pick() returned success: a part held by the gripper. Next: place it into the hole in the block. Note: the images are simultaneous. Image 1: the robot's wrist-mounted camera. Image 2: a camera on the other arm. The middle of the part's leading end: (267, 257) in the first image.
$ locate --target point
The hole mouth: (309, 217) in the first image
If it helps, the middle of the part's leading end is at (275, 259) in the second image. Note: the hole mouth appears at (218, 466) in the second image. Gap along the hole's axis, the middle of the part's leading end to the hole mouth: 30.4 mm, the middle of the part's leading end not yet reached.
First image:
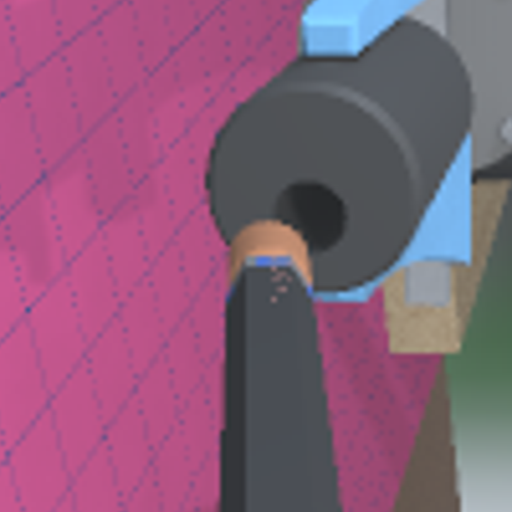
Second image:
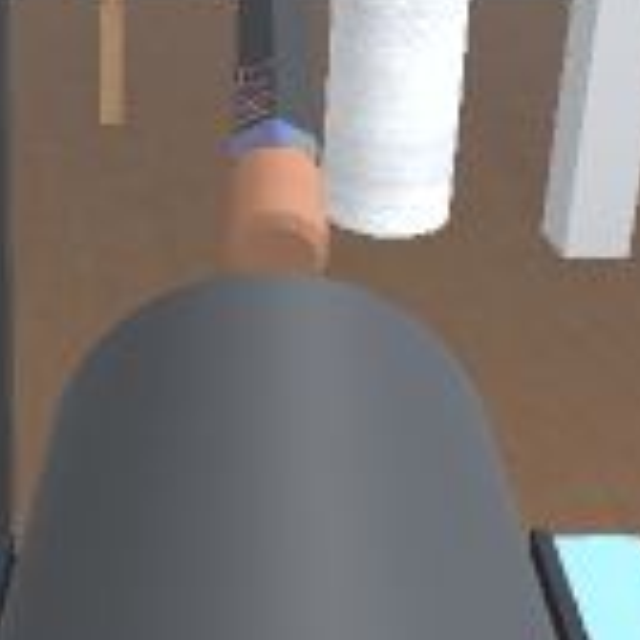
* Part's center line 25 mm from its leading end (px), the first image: (271, 331)
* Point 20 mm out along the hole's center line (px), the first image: (273, 264)
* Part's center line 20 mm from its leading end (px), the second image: (274, 134)
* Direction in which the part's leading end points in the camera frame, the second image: [-0.03, 0.60, -0.80]
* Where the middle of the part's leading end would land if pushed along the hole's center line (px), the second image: (283, 438)
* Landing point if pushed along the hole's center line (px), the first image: (324, 186)

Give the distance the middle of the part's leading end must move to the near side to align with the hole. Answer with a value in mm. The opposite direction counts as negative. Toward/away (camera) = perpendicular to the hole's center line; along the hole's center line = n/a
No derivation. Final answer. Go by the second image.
-2

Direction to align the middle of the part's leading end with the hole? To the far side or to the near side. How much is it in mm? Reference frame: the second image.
2 mm to the far side

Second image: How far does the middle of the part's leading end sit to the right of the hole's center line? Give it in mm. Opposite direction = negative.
+5

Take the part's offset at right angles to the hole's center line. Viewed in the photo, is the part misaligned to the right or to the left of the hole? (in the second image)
Right

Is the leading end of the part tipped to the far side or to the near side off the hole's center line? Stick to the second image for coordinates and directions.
Far side

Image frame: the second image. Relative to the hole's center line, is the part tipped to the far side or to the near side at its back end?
Near side
